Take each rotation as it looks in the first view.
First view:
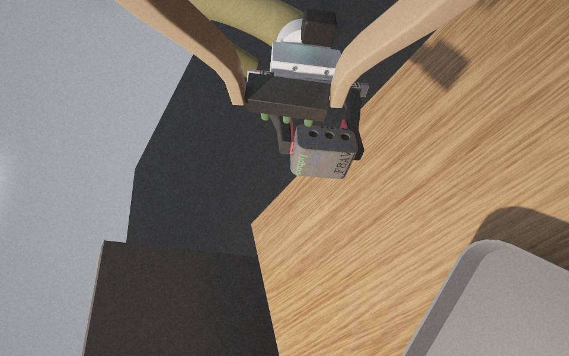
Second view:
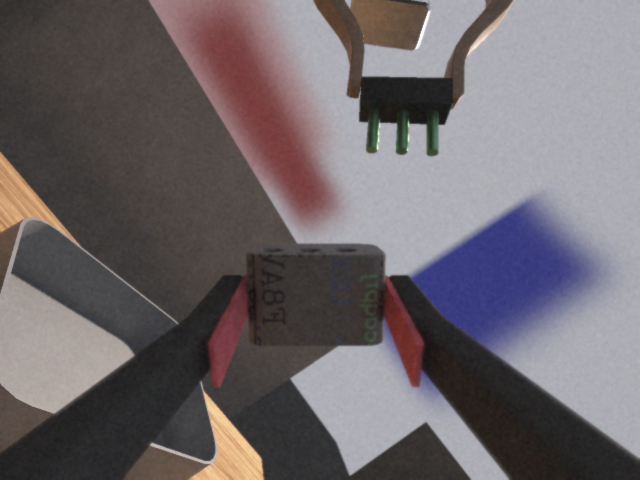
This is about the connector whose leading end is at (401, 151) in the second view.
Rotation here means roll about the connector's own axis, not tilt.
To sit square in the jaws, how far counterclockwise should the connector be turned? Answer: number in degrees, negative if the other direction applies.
7
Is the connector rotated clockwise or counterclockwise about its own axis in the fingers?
Clockwise
